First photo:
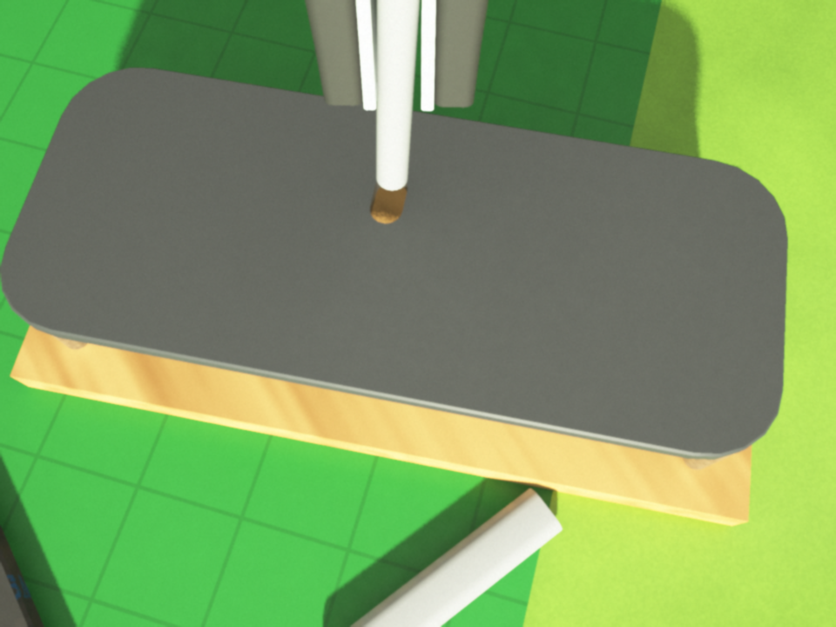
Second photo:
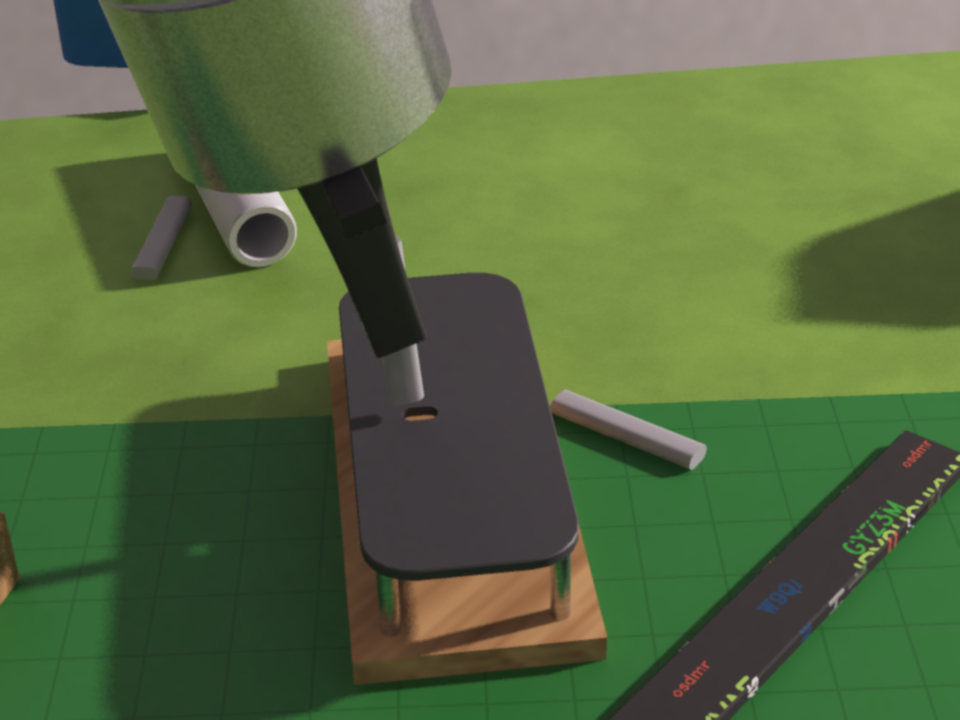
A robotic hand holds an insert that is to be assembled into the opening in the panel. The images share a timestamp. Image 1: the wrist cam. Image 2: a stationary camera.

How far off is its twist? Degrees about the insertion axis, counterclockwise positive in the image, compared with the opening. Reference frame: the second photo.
+9.9
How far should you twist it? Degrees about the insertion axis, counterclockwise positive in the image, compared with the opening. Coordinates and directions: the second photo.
-9.9
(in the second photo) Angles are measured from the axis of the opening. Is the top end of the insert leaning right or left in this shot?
Left.
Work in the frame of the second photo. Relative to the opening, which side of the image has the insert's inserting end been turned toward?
Right
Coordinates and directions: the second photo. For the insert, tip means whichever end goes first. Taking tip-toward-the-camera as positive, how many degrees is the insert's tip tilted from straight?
2.2 degrees
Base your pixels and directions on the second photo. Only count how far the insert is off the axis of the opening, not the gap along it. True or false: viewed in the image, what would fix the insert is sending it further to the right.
True
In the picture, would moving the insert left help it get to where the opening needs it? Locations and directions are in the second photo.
No
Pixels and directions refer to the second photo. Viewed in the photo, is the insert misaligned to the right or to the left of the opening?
Left
